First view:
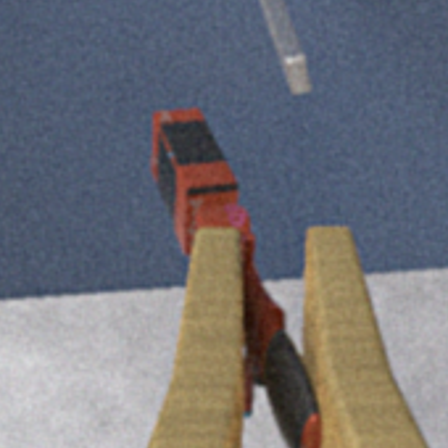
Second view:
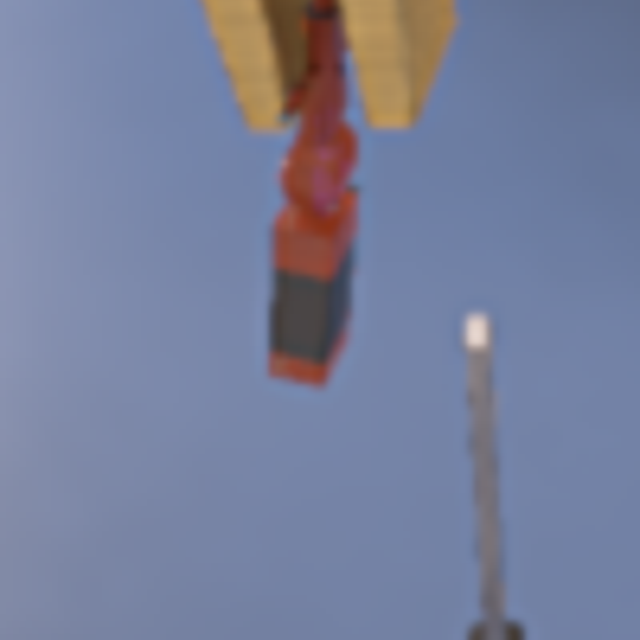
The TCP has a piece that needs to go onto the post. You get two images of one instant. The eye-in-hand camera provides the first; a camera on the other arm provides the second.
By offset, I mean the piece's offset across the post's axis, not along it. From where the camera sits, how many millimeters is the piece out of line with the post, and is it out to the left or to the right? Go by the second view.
20 mm, to the left

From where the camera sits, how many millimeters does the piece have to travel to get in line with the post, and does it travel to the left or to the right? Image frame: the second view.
20 mm, to the right

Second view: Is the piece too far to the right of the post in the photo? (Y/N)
N

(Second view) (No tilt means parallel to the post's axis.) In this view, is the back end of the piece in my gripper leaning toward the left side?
No

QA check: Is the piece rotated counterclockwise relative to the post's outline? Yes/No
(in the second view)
No

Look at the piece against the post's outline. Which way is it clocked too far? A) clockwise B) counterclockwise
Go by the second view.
A

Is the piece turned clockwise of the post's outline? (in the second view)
Yes.

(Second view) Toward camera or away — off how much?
3 mm toward the camera.

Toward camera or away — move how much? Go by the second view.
3 mm away from the camera.
